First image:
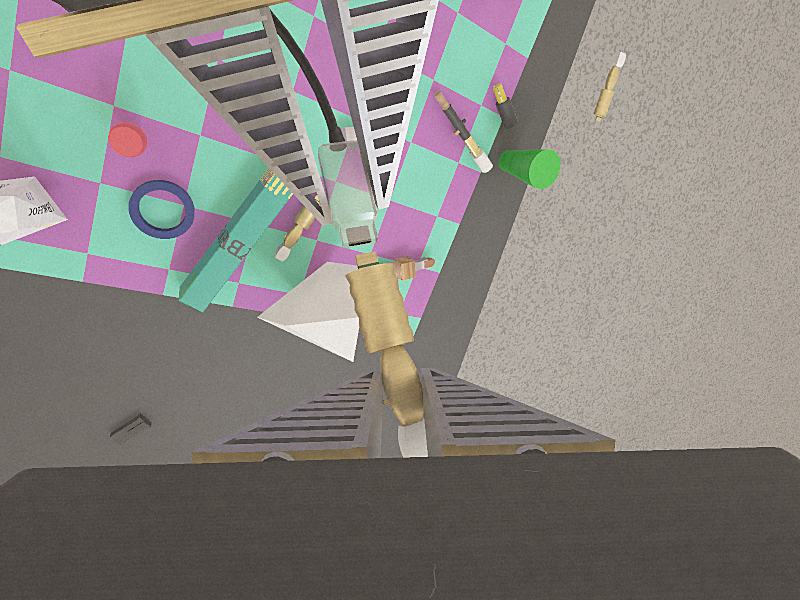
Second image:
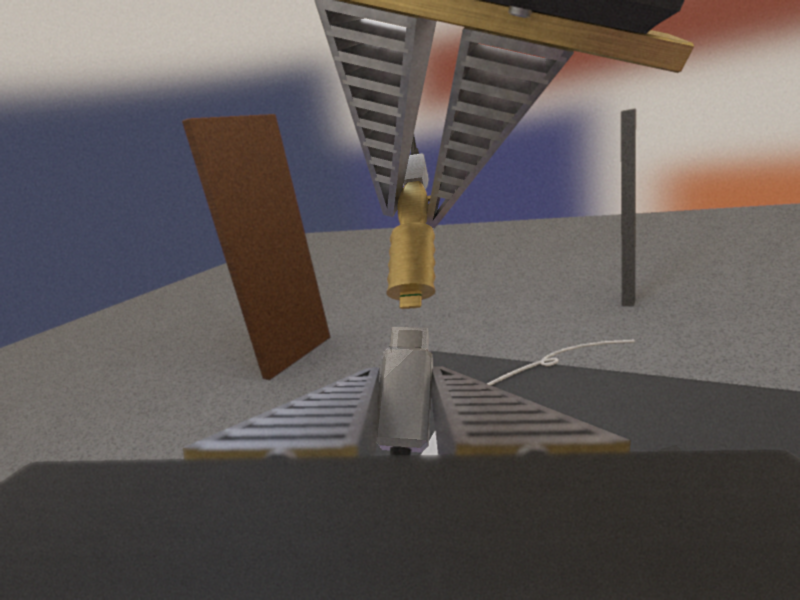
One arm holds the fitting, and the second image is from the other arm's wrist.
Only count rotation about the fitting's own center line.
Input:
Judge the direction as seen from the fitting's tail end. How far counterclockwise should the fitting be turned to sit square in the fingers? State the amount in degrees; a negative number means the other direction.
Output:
15

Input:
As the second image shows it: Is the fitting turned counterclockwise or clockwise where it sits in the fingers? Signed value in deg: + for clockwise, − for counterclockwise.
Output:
-15

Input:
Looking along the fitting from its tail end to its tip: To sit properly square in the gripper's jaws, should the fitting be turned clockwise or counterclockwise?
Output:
Counterclockwise
